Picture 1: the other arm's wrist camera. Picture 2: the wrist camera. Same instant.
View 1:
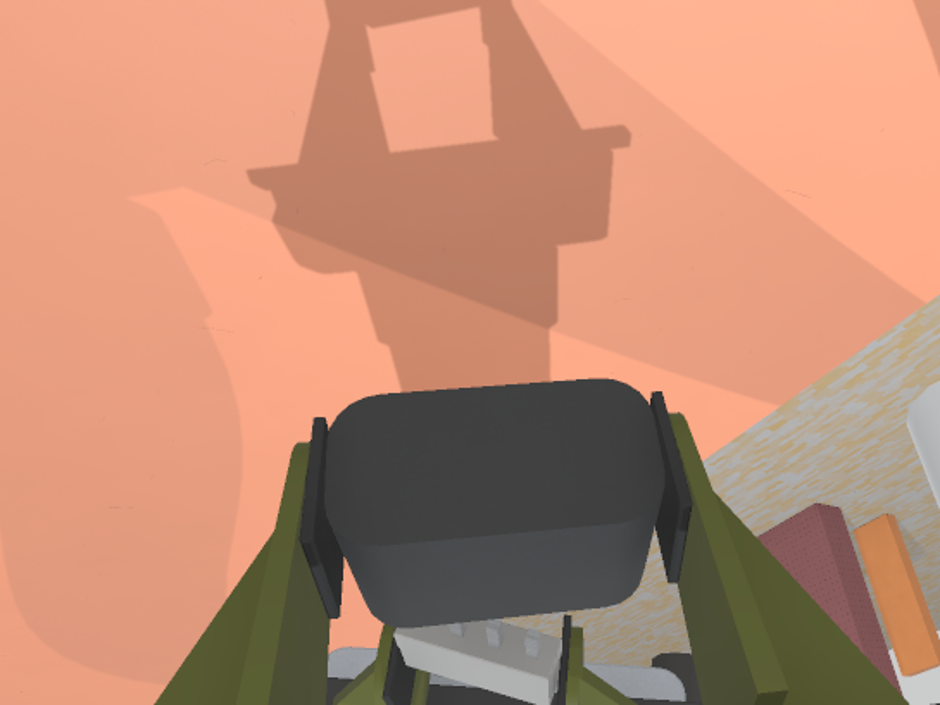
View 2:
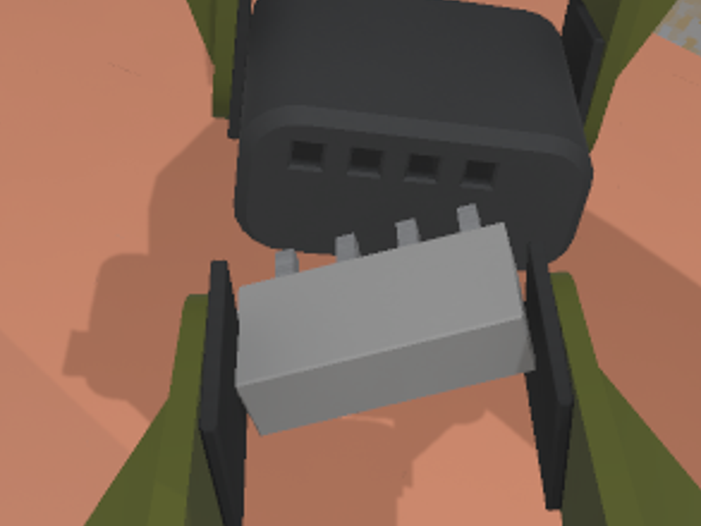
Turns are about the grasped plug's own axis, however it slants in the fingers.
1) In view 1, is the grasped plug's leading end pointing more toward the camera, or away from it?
Toward
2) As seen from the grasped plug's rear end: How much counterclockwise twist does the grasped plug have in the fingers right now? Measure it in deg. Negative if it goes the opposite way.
13
